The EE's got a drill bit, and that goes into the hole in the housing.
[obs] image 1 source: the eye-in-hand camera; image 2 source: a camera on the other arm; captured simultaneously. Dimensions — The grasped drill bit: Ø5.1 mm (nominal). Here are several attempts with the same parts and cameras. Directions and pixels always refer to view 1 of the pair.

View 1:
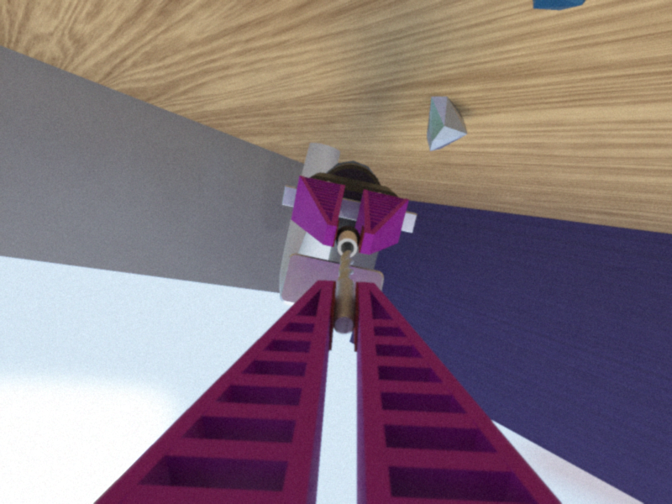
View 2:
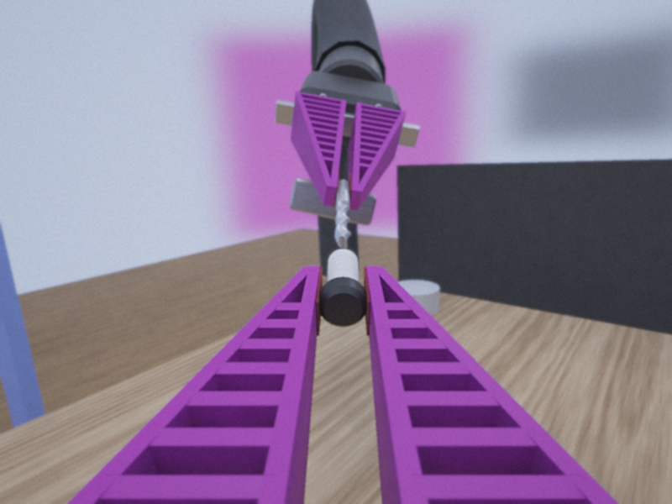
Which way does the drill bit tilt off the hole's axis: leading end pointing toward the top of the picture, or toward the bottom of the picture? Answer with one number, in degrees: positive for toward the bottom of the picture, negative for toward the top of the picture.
0.0

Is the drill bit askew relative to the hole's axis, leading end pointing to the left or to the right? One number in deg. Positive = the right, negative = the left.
0.0

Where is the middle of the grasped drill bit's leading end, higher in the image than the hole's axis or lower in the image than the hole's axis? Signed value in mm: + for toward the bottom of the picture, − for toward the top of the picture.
0

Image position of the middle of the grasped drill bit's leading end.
[347, 256]

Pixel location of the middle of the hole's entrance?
[347, 248]

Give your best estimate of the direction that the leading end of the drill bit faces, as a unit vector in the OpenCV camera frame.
[0.02, -0.23, 0.97]

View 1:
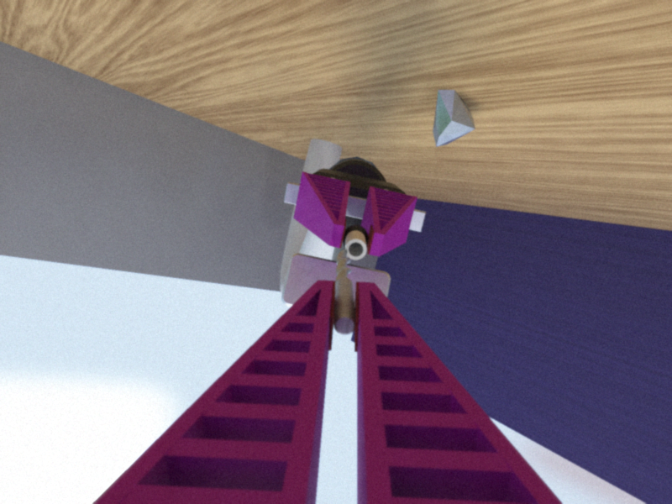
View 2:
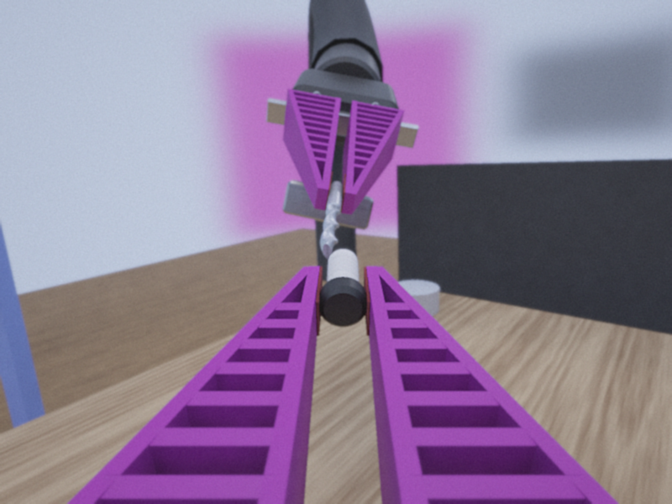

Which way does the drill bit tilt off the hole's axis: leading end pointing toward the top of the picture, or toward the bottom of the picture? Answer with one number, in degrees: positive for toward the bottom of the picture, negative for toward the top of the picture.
-0.1

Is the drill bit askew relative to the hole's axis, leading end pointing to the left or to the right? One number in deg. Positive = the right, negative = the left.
-1.4

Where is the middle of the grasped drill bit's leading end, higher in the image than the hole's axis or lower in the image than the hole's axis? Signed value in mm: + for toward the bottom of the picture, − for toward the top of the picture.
2

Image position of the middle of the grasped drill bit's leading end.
[343, 255]

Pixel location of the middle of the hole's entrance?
[355, 249]

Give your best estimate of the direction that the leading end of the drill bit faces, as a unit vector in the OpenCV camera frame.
[0.00, -0.23, 0.97]
